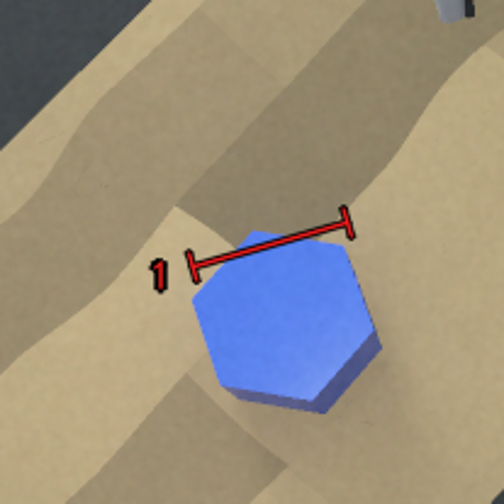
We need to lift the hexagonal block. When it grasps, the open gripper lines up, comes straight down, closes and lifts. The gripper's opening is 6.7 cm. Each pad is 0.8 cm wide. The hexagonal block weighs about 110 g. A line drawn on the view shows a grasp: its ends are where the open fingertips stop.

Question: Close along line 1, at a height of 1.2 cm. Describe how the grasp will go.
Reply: A finger catches its edge, and pushes it aside.
